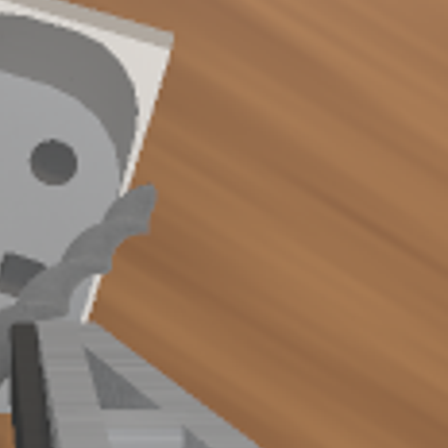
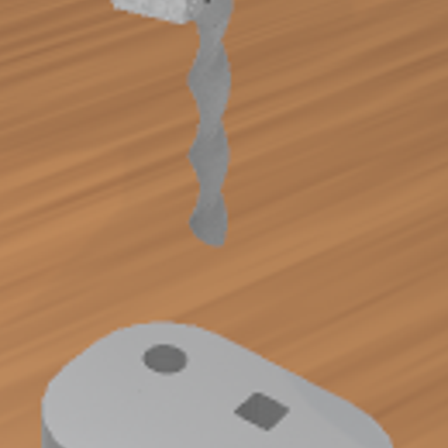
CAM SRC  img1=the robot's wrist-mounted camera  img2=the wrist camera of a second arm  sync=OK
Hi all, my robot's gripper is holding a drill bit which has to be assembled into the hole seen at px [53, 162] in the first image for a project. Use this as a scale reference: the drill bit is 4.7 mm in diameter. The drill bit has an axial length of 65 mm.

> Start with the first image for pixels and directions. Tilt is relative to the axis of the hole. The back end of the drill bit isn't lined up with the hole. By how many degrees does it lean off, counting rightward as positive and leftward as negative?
-13°
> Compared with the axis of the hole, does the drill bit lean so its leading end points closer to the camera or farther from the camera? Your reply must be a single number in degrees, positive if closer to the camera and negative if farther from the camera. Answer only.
5
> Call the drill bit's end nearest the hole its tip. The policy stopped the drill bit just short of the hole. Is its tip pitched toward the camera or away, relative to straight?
Its tip is pitched toward the camera.
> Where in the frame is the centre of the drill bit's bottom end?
(144, 203)
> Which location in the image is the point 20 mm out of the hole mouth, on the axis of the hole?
(30, 220)
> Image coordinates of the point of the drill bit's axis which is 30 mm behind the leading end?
(41, 305)
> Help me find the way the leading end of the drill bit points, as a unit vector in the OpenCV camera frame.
[0.41, -0.25, 0.87]
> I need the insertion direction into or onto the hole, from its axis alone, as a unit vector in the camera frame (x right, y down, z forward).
[0.18, -0.25, 0.95]
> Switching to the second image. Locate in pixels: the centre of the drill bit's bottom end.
(207, 236)
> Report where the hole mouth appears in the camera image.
(165, 359)
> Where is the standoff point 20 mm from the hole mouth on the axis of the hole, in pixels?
(175, 226)
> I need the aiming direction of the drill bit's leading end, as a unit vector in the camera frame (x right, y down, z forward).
[0.01, 0.59, 0.81]
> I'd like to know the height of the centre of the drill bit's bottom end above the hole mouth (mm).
11 mm
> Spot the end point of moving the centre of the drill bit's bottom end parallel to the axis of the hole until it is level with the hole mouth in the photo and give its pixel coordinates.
(201, 309)
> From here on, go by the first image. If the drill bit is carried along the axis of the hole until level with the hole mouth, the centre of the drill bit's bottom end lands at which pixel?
(152, 171)
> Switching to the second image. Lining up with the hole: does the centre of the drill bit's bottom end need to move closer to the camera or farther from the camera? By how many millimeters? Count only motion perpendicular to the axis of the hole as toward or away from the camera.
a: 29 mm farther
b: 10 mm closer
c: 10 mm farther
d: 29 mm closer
b
